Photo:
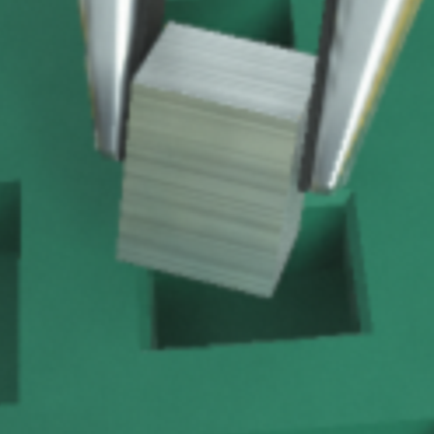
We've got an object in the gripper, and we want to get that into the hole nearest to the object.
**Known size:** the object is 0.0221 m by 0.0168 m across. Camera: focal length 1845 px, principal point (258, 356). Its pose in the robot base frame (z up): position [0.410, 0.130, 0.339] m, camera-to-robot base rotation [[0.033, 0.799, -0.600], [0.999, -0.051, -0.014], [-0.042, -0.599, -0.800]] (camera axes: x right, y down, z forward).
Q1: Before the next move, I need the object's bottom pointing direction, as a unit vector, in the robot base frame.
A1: [0.23, -0.17, -0.96]
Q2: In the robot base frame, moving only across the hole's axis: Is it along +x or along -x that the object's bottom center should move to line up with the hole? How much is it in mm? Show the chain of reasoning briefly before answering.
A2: Move right ≈ 5.5 mm, along [-0.04, 1.00, 0.00]
Move to the far side ≈ 0.2 mm, along [-1.00, -0.04, 0.00]
x: 5.5 × -0.04 + 0.2 × -1.0 = -0.4 mm
Answer: -x, 0.4 mm
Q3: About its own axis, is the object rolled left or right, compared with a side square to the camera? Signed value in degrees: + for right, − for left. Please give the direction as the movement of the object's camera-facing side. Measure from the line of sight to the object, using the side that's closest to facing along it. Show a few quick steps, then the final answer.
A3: Across its bottom, its midline runs from (134, 227) to (284, 264)
Square to the camera, that would run from (131, 235) to (286, 255)
So it's rolled about 11° left
Answer: -11
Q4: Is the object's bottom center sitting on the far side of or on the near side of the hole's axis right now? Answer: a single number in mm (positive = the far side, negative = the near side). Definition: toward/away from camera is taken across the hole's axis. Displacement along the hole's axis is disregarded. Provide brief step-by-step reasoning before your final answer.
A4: Bottom at (209, 245), hole at (249, 268)
Gap along the axis ≈ 5.9 mm
Pushed straight in, it lands at (211, 272)
Its miss has a component of 1.0 px to the near side
Scale that way ≈ 5.37 px/mm
Offset = 1.0 / 5.37 = 0.2 mm
Answer: -0.2
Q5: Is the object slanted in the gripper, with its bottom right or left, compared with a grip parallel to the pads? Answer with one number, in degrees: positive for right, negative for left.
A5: -5
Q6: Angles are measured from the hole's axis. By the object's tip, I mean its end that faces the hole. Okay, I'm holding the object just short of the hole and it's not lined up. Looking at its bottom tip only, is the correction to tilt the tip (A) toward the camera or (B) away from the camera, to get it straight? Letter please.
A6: B
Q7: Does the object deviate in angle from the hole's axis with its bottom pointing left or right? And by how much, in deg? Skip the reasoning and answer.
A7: Left, 10°
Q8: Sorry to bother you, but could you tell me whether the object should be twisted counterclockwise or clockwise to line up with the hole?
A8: Counterclockwise
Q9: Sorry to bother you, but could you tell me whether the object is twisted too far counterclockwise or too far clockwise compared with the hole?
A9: Clockwise
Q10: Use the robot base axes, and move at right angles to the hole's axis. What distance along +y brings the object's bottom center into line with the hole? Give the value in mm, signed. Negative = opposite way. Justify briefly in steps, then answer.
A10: Move right ≈ 5.5 mm, along [-0.04, 1.00, 0.00]
Move to the far side ≈ 0.2 mm, along [-1.00, -0.04, 0.00]
y: 5.5 × 1.0 + 0.2 × -0.04 = 5.5 mm
Answer: 5.5
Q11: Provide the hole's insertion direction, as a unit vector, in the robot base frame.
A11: [0.00, 0.00, -1.00]
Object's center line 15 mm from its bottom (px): (220, 156)
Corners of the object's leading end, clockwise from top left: (151, 195), (298, 232), (270, 298), (116, 259)
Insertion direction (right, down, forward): [0.04, 0.60, 0.80]
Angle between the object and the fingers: 27°
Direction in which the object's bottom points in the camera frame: [-0.12, 0.77, 0.63]
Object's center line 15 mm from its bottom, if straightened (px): (201, 173)
